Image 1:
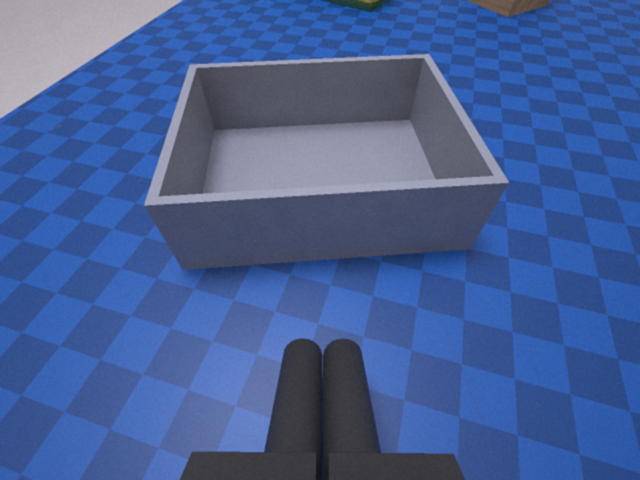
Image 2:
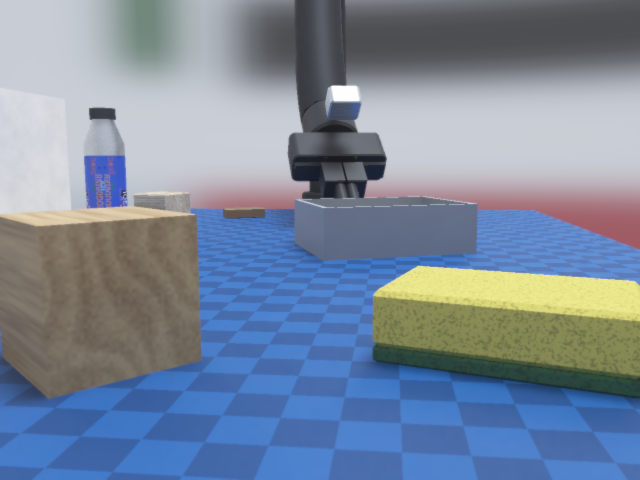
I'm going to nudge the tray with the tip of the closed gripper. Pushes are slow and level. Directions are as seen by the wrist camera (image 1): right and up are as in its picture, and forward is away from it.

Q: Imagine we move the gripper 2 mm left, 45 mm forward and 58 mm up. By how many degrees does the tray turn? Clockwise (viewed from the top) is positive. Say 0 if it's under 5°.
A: 0
